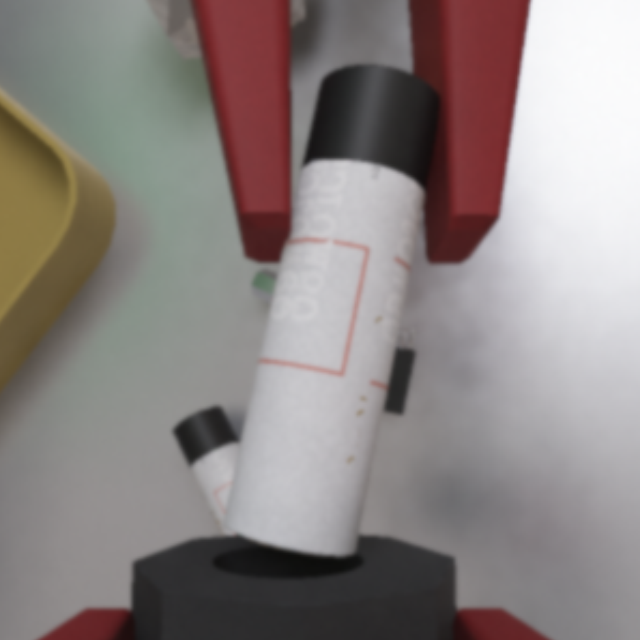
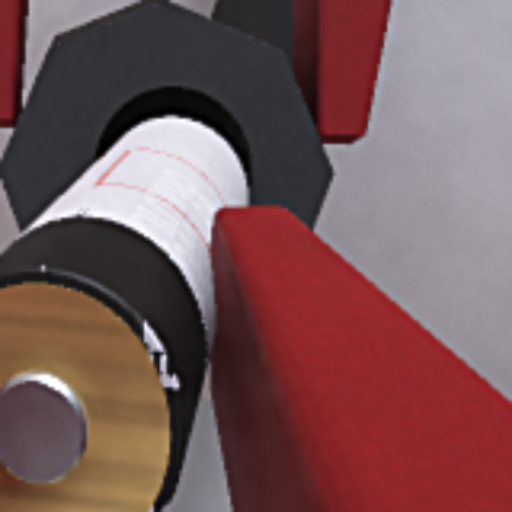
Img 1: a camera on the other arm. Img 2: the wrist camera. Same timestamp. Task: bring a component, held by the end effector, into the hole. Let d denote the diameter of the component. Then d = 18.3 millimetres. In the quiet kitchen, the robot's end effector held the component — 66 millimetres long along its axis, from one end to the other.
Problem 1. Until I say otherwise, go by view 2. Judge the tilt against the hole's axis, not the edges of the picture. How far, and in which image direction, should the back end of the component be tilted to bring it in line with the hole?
12° to the right

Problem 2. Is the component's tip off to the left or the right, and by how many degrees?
The right, 12°

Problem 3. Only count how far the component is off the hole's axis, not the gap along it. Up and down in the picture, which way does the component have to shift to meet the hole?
Up

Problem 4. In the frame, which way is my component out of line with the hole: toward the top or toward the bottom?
bottom
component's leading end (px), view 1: (288, 538)
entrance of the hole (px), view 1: (288, 559)
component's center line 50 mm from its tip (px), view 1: (360, 192)
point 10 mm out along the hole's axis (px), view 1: (288, 483)
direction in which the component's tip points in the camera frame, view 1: [-0.21, 0.97, -0.12]
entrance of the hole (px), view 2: (173, 167)
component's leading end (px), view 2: (174, 192)
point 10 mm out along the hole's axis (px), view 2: (180, 183)
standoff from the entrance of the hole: 2 mm
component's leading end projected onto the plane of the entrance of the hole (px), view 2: (172, 188)
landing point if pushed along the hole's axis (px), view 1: (288, 555)

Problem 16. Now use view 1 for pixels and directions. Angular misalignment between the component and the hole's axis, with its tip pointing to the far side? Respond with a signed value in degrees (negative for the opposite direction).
-1
